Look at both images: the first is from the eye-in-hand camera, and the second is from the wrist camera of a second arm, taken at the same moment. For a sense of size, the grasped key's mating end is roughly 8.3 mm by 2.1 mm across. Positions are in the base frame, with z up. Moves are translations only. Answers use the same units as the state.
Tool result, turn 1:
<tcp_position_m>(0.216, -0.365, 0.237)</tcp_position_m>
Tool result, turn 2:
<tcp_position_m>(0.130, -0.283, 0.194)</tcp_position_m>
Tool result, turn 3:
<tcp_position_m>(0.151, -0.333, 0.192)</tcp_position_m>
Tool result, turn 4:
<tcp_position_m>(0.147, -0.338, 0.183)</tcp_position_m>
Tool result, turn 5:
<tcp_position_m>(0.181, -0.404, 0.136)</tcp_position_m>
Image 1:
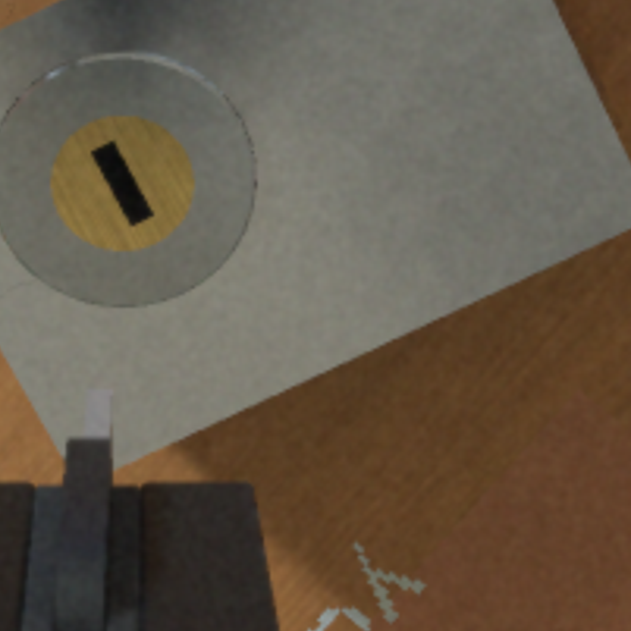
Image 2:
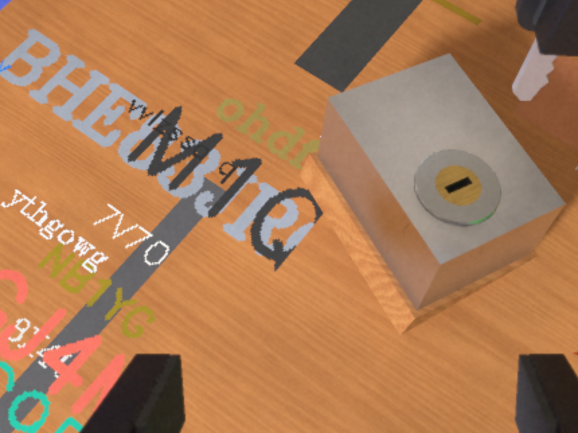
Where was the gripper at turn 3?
(0.151, -0.333, 0.192)
